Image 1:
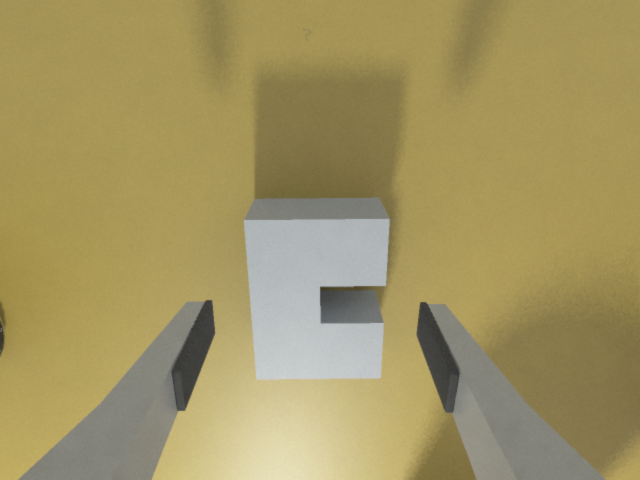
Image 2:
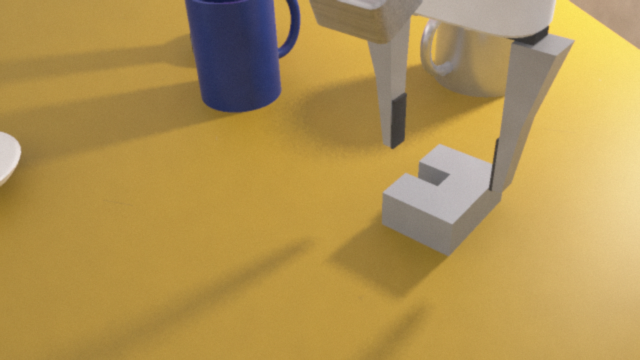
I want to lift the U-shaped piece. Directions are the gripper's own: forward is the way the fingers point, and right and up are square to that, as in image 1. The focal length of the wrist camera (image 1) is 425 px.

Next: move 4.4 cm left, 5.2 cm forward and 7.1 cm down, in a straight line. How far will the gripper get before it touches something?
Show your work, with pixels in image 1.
Path of the gripper's tip: [316, 317] to [232, 377]
Height above the table: 4.6 cm to -0.6 cm
After 3.3 cm, a finger hits the U-shaped piece at [373, 330].
Answer: About 3.3 cm

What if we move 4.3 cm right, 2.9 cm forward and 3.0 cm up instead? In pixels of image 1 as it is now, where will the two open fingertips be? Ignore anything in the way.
[332, 214] and [516, 216]

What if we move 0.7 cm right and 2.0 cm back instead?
[220, 351] and [452, 353]

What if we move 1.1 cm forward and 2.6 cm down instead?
[225, 355] and [405, 357]

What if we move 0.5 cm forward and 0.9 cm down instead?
[218, 330] and [412, 332]

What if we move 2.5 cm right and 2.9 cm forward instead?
[288, 280] and [461, 282]

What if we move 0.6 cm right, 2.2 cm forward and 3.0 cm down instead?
[244, 349] and [413, 351]

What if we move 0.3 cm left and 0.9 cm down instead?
[208, 338] and [407, 340]
